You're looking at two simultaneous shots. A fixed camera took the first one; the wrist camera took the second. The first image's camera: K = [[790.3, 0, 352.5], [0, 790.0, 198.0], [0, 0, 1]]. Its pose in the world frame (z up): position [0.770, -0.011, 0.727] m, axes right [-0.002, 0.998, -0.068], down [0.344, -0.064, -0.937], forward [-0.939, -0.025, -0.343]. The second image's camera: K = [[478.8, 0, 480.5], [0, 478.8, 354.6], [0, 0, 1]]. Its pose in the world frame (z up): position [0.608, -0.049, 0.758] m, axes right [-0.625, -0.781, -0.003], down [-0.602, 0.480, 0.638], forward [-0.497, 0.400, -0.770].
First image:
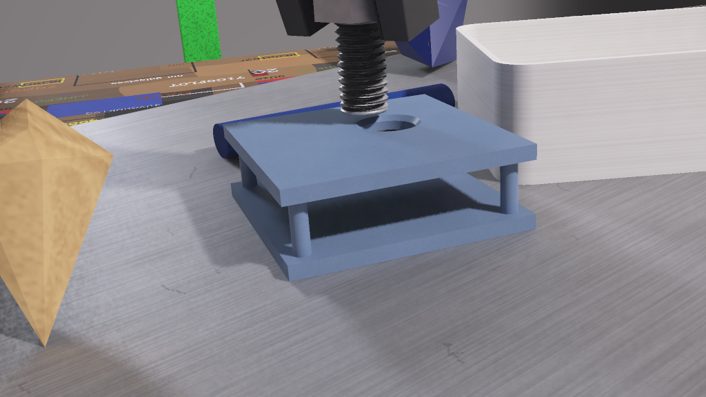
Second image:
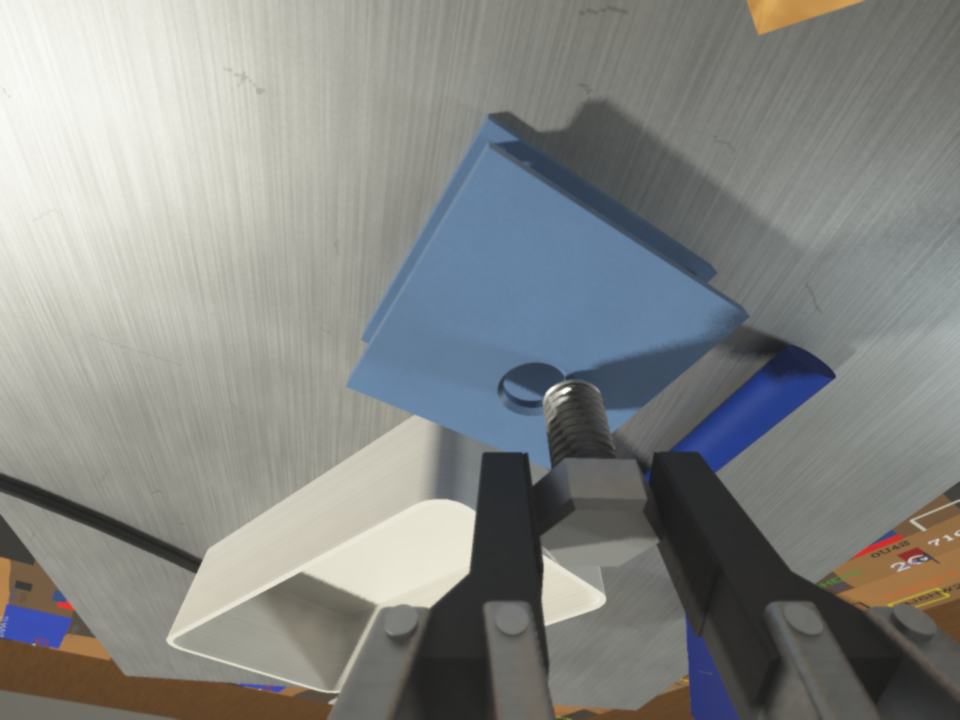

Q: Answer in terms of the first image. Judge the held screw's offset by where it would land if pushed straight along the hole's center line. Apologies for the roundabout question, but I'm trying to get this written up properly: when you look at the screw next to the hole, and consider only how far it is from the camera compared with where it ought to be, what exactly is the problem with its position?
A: It's too far from the camera
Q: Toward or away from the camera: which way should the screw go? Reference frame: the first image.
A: Toward the camera
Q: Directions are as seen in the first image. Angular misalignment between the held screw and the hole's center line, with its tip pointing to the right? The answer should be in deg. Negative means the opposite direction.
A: -1
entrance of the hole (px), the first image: (388, 122)
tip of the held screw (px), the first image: (364, 110)
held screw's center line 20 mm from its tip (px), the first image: (361, 47)
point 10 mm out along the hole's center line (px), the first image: (386, 91)
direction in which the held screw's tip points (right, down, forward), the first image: [0.06, 0.94, 0.34]
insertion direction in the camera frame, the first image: [0.07, 0.94, 0.34]
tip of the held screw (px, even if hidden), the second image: (571, 399)
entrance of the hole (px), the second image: (534, 390)
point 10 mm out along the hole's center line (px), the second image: (538, 417)
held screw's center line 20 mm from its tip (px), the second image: (583, 459)
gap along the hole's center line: 3 mm
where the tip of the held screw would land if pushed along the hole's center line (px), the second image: (570, 391)
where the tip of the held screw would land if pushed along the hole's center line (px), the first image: (365, 119)
